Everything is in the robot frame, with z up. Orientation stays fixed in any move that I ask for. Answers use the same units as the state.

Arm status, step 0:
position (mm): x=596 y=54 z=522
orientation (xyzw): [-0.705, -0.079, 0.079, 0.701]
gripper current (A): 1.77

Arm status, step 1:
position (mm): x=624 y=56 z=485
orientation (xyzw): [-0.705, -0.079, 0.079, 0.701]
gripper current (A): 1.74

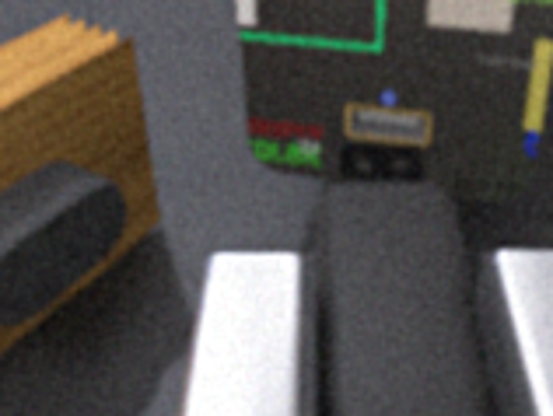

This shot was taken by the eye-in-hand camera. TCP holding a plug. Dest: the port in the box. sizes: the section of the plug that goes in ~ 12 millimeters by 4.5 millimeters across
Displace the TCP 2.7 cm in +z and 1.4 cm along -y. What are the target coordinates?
x=624 y=42 z=512
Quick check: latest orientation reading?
[-0.705, -0.079, 0.079, 0.701]
